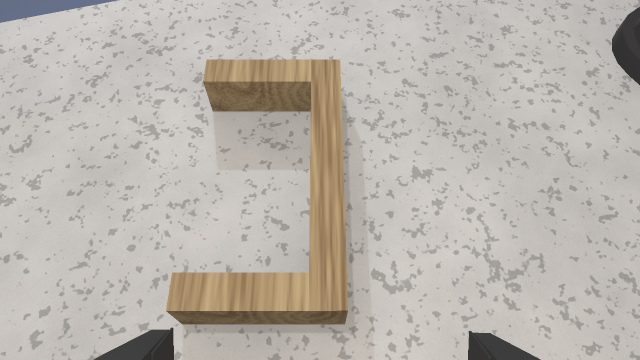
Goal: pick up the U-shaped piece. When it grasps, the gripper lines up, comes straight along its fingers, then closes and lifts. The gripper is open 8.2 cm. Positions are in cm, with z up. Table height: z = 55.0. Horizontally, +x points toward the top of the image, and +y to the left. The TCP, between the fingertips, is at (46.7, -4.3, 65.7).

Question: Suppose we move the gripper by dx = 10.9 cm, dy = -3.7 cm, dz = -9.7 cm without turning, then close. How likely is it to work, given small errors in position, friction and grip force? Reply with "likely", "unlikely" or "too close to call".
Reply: too close to call
